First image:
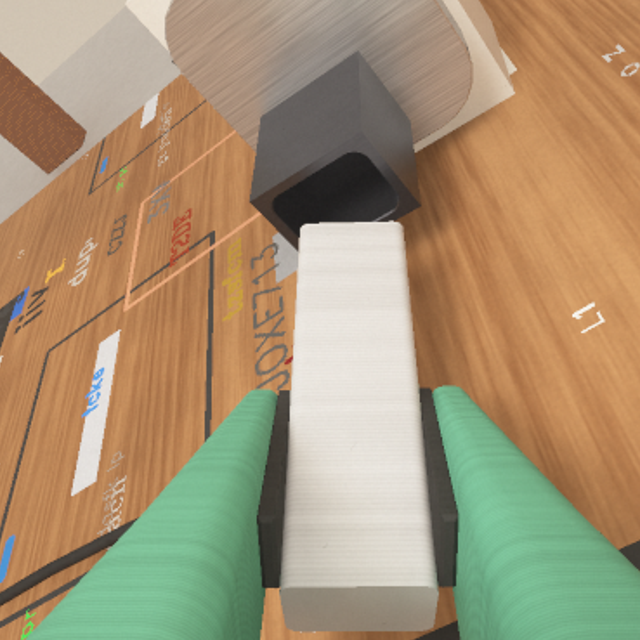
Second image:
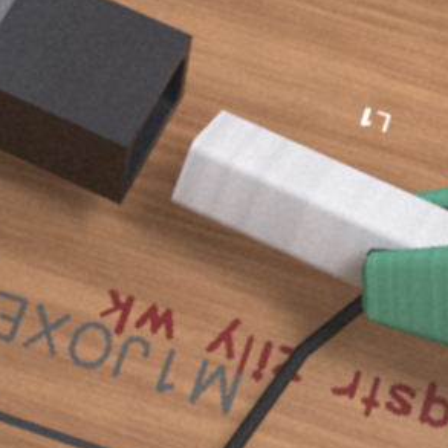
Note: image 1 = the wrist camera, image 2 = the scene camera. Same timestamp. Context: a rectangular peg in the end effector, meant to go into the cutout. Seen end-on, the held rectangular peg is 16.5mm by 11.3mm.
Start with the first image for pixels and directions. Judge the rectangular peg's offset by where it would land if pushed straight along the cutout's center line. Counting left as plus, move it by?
2.7 mm
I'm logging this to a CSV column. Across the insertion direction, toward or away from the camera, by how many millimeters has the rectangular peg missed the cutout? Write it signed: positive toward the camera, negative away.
-3.7
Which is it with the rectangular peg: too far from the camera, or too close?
Too far from the camera, 3.7 mm.
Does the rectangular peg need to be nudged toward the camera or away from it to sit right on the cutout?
Toward it
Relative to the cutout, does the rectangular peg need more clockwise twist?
No.
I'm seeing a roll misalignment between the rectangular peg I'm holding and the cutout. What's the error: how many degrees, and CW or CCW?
34° CW
